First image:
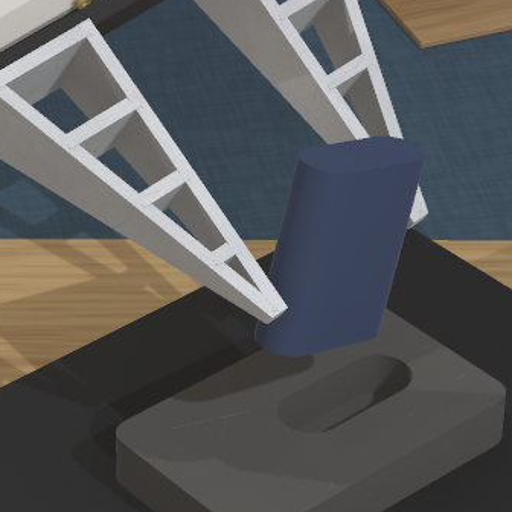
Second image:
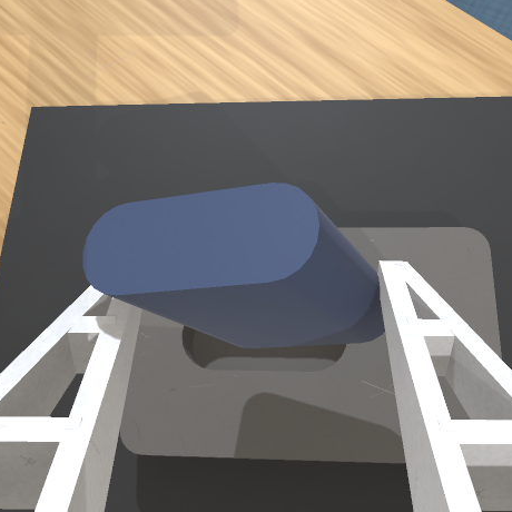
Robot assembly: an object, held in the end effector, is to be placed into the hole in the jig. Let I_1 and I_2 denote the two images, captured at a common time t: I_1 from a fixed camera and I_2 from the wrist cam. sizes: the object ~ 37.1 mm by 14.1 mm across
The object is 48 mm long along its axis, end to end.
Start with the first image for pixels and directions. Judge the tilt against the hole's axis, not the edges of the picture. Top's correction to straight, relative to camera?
11° toward the camera.
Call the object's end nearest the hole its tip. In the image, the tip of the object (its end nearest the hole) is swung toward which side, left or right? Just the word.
left
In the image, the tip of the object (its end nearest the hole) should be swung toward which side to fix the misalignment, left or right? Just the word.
right
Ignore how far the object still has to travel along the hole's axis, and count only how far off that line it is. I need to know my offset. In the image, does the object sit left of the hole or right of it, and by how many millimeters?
Left of it, 7 mm
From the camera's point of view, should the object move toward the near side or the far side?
Toward the far side.
